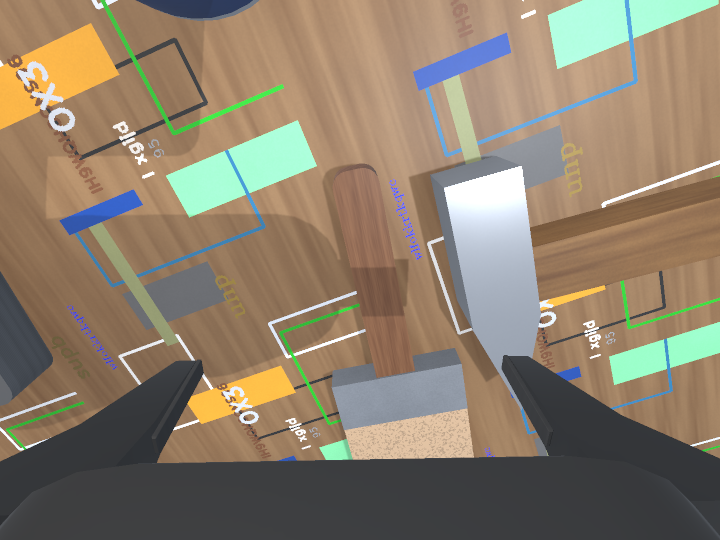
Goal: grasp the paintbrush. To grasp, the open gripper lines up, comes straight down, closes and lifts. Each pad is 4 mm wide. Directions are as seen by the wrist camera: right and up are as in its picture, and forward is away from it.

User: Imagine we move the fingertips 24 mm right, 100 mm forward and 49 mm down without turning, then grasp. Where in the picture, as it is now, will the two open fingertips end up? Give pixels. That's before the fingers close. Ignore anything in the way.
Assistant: [327, 418] and [480, 416]

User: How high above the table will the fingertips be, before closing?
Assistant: 8 mm

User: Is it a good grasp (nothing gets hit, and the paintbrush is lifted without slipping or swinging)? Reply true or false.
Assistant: true
